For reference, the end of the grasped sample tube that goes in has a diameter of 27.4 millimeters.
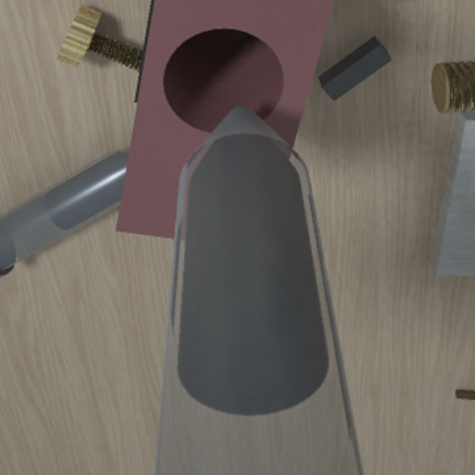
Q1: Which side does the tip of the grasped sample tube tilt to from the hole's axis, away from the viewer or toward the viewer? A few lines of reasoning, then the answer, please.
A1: Tip at (241, 118)
50 mm back along its center line: (249, 284)
If it were straight, that would be at (252, 275)
The difference has a component of 9.5 px away from the viewer
At about 4.35 px/mm, that's 9.5 / 4.35 = 2.2 mm
Its back end leans asin(2.2 / 50) = 3° that way, so its tip points toward the viewer
Answer: Toward

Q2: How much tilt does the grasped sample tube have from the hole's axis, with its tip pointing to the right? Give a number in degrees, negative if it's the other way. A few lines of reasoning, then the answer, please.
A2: Tip at (241, 118)
50 mm back along its center line: (249, 284)
If it were straight, that would be at (252, 275)
The difference has a component of 3.5 px to the left
At about 5.76 px/mm, that's 3.5 / 5.76 = 0.6 mm
Its back end leans asin(0.6 / 50) = 1° that way, so its tip points to the right
Answer: 1

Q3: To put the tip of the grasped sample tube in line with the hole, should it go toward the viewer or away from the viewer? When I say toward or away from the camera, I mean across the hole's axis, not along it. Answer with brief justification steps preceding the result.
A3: Tip at (241, 118), hole at (223, 83)
Gap along the axis ≈ 9.8 mm
Pushed straight in, it lands at (240, 97)
Its miss has a component of 15.2 px away from the viewer
Scale that way ≈ 3.44 px/mm
Offset = 15.2 / 3.44 = 4.4 mm
Answer: Toward

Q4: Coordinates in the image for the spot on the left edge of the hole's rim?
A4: (163, 86)

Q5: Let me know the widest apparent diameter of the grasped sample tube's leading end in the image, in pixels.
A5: 28 px

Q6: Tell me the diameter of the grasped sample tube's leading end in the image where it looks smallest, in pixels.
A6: 23 px

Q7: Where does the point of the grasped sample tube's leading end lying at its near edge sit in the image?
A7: (240, 106)

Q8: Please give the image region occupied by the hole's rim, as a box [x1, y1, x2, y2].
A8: [163, 28, 283, 133]

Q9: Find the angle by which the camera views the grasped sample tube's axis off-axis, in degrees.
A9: 35°

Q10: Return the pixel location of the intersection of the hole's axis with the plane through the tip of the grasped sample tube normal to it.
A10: (224, 103)

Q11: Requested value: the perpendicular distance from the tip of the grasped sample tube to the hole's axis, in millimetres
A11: 5.9 mm
